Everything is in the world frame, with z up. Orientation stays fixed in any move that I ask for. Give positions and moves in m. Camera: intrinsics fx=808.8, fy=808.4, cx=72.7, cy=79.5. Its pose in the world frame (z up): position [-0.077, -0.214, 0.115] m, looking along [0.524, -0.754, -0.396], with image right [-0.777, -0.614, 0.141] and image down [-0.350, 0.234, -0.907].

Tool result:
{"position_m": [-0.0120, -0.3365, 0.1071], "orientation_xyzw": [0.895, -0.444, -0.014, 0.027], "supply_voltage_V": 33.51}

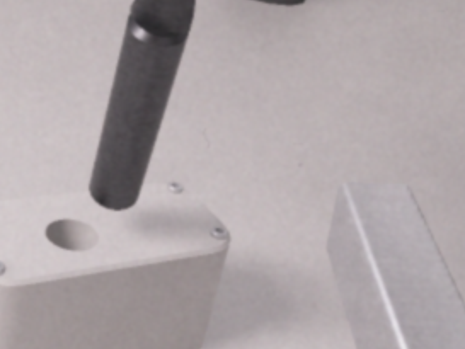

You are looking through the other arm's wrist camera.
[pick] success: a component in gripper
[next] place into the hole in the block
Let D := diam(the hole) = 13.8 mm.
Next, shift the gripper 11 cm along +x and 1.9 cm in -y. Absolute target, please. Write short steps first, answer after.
Now at [-0.0120, -0.3365, 0.1071]
Move by [0.1100, -0.0190, 0.0000]
x: -0.0120 + 0.1100 = 0.0980
y: -0.3365 - 0.0190 = -0.3555
z: 0.1071 + 0.0000 = 0.1071
Answer: [0.0980, -0.3555, 0.1071]
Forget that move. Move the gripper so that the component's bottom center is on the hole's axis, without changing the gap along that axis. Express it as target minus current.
[0.0045, 0.0086, 0.0000]
